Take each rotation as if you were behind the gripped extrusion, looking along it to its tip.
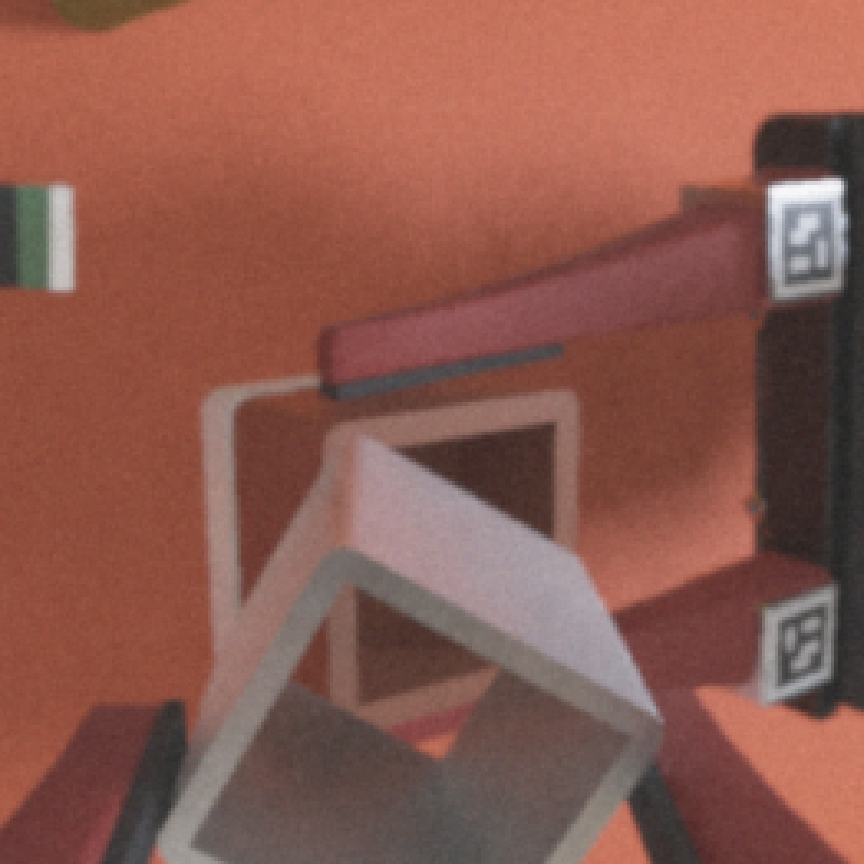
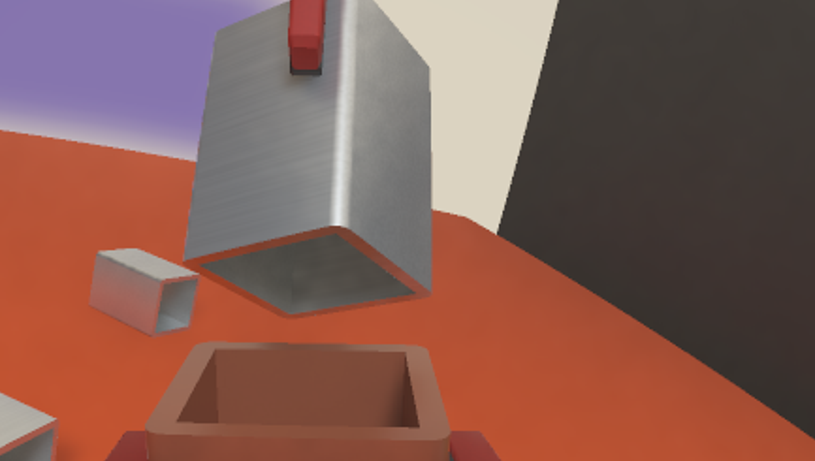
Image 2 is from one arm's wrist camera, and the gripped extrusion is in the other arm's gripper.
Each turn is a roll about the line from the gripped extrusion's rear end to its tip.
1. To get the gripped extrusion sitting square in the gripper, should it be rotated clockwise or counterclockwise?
counterclockwise
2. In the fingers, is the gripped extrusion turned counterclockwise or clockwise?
clockwise
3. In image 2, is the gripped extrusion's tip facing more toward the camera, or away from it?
toward
